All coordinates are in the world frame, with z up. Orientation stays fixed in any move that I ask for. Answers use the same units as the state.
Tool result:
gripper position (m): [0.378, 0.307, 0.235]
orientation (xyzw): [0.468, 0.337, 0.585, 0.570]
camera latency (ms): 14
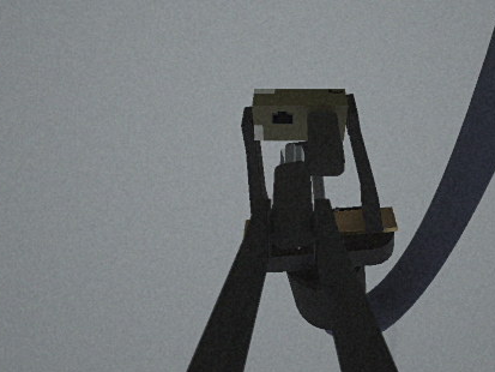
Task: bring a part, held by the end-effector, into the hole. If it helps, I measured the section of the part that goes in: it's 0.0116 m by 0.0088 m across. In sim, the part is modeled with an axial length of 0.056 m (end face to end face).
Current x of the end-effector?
0.378

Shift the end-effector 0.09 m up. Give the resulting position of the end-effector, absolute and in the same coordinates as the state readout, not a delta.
[0.378, 0.307, 0.325]
